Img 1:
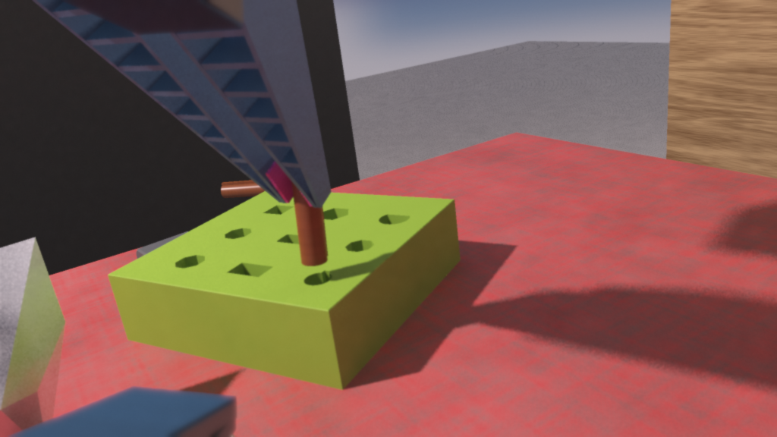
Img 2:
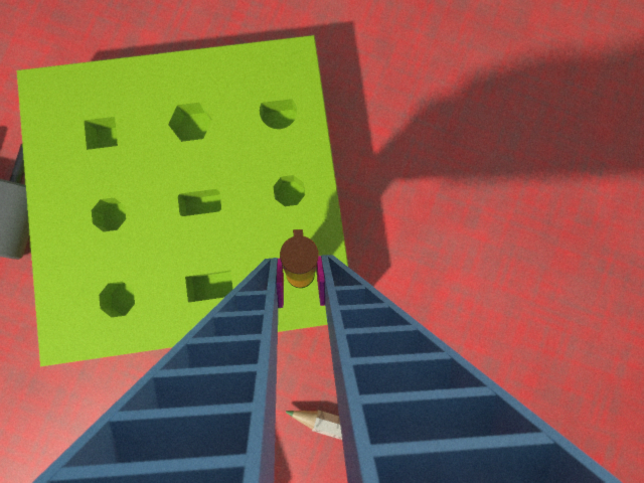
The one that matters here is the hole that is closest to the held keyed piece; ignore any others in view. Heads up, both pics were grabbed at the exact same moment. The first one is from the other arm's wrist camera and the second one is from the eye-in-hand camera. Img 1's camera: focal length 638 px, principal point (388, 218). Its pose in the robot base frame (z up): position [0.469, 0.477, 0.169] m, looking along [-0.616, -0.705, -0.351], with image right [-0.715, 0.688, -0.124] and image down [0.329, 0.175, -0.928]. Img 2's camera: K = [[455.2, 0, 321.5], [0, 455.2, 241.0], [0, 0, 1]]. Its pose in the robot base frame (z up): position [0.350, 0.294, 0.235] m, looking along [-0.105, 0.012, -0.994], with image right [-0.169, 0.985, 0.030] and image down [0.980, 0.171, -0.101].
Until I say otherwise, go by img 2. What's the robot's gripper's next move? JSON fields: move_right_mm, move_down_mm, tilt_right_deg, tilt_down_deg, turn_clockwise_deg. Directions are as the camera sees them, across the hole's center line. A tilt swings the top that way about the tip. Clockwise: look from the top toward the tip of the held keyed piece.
{"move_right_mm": 0.0, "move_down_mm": -0.1, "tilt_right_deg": -1, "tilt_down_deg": 4, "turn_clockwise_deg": -5}
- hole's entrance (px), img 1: (317, 278)
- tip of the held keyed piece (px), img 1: (314, 261)
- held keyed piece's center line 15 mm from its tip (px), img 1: (310, 224)
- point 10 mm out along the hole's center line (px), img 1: (313, 255)
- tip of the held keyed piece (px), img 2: (300, 273)
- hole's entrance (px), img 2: (300, 273)
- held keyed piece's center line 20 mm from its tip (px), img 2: (299, 266)
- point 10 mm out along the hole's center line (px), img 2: (299, 272)
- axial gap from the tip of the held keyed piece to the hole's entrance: 7 mm
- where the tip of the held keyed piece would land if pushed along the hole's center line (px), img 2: (300, 273)
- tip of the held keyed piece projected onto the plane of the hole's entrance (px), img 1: (317, 279)
